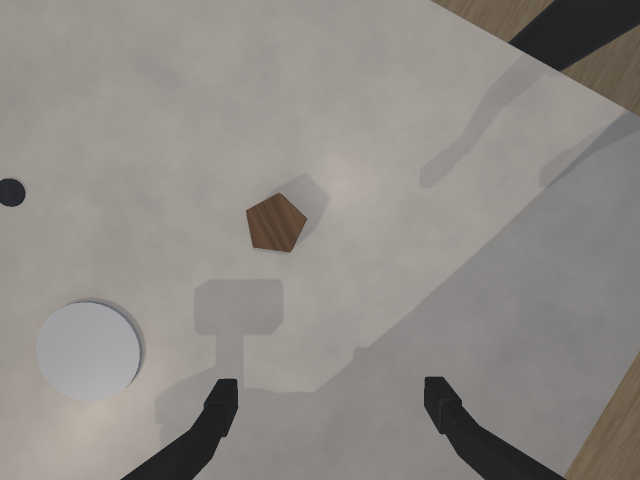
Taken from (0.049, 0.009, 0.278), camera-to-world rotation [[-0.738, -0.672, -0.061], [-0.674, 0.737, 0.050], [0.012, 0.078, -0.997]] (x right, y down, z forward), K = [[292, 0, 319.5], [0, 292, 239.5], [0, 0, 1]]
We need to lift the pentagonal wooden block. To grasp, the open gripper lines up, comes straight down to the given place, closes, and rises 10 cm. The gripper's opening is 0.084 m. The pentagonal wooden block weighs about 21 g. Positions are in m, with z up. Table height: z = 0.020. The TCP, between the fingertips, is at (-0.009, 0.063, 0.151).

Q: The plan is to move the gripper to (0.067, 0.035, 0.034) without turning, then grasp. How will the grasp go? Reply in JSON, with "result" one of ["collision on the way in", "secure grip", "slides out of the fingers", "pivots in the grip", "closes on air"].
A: {"result": "secure grip"}
